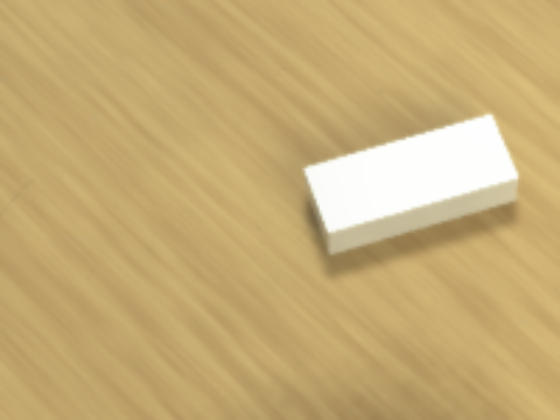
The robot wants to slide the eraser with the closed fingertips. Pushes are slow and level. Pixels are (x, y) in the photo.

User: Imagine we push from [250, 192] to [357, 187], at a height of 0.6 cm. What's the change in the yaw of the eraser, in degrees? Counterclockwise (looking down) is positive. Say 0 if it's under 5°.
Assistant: 0
